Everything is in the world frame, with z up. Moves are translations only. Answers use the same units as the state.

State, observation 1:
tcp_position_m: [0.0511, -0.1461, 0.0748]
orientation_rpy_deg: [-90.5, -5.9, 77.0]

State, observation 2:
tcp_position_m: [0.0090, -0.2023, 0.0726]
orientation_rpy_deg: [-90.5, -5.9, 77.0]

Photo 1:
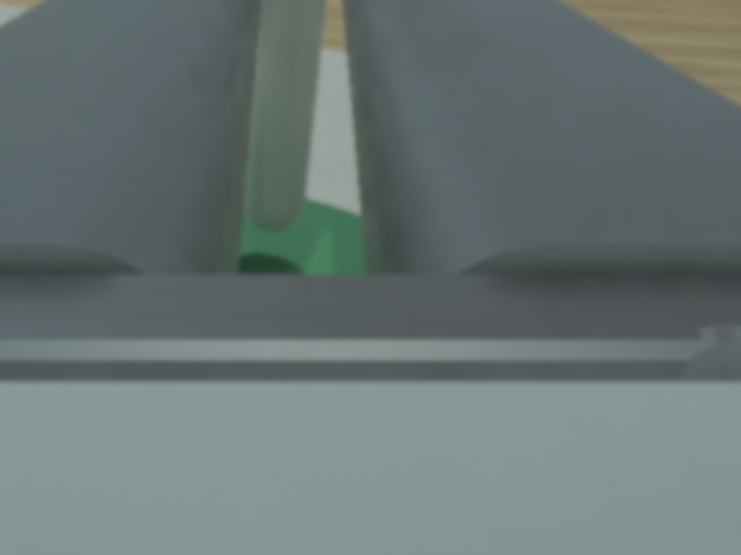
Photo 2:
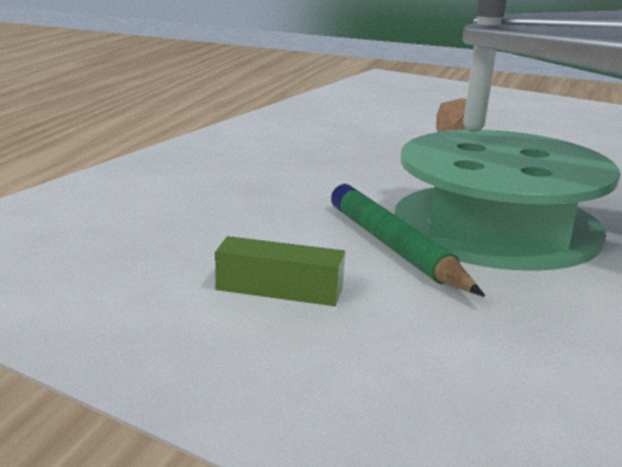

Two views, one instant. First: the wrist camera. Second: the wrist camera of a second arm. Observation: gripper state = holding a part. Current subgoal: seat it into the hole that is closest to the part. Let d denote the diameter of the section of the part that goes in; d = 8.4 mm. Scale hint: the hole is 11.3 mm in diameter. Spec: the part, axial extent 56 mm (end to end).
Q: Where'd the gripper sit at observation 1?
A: [0.0511, -0.1461, 0.0748]
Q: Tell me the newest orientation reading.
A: [-90.5, -5.9, 77.0]
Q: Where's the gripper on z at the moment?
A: 0.0726 m
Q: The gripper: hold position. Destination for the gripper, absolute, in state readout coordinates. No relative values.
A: [0.0090, -0.2023, 0.0726]
